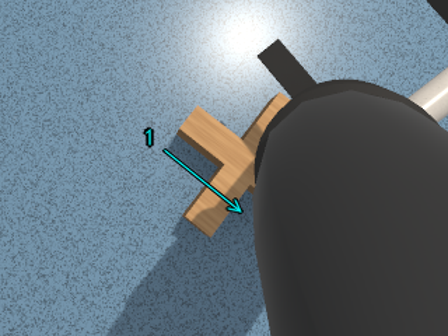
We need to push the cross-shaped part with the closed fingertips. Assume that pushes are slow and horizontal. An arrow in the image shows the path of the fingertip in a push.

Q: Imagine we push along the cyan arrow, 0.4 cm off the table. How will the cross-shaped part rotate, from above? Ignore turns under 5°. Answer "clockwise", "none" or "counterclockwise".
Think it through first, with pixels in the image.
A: The push goes from [164, 150] to [240, 211].
In the image, it goes mostly right.
The center of mass is at [242, 163].
The push's line passes below the center of mass.
Pushing right, below the center of mass, turns it counterclockwise.
Answer: counterclockwise
